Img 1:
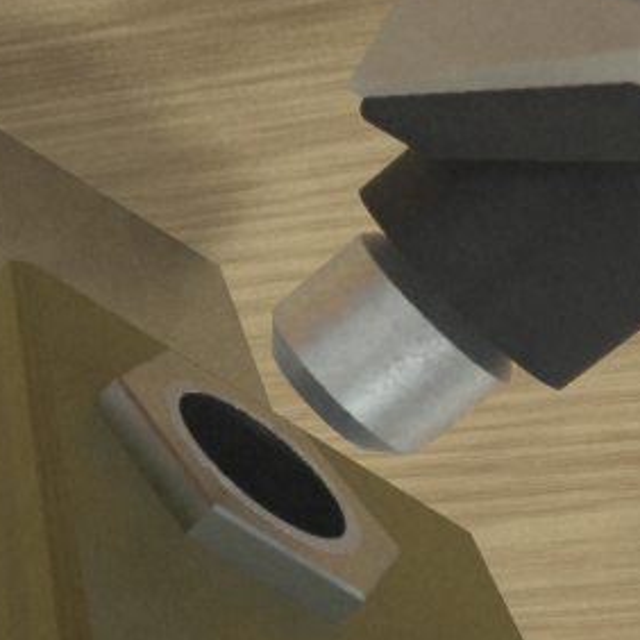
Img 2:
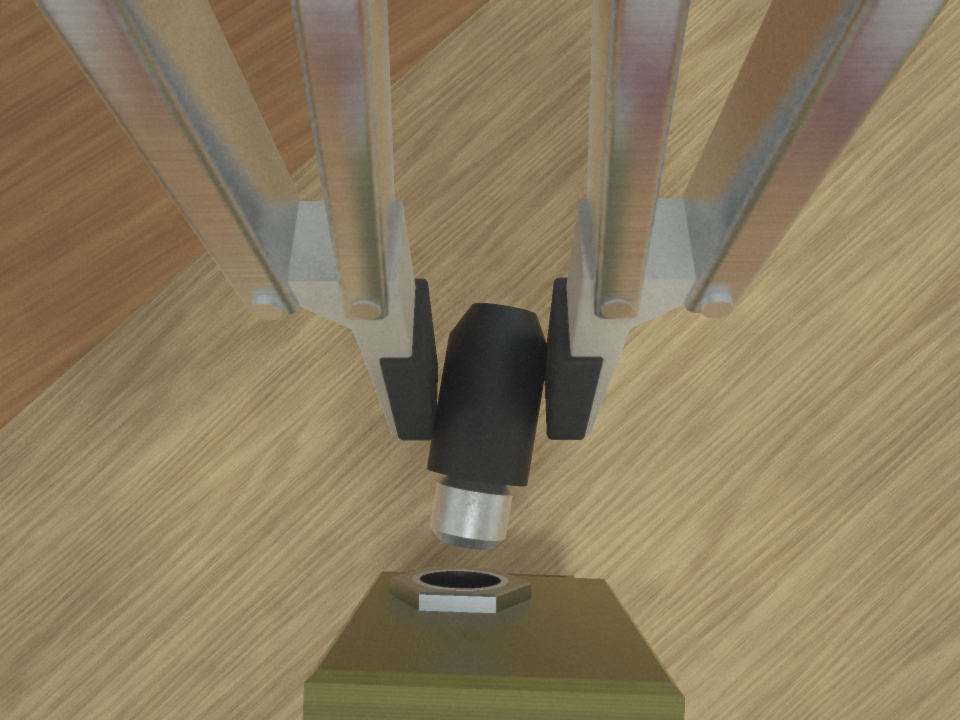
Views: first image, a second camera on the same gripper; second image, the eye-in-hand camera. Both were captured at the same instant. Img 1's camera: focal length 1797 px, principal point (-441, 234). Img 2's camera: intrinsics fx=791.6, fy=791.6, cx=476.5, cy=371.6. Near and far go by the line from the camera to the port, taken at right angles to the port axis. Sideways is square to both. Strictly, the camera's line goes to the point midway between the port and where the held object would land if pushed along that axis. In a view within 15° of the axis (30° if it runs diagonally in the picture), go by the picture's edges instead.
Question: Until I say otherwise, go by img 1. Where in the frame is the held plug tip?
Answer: (321, 397)
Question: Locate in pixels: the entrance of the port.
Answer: (261, 463)
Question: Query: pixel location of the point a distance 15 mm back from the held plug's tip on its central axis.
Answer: (469, 277)
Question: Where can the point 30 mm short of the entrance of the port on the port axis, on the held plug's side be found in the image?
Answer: (524, 194)
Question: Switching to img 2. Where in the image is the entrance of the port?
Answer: (460, 579)
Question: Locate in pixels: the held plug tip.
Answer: (465, 543)
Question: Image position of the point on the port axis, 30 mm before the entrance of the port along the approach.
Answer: (464, 432)
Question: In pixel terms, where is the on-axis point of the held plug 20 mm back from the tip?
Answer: (481, 448)
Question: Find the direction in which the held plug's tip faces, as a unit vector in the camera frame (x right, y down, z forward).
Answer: [-0.16, 0.99, -0.05]
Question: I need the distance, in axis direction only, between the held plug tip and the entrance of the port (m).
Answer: 0.0070
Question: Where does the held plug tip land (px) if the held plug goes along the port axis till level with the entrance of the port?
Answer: (464, 577)
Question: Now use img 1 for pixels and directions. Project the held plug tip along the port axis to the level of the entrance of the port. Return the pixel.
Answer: (265, 454)
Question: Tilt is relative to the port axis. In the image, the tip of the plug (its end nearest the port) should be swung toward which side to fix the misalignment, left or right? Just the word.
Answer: right
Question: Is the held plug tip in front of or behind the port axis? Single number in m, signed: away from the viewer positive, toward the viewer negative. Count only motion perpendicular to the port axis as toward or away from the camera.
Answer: 0.0023
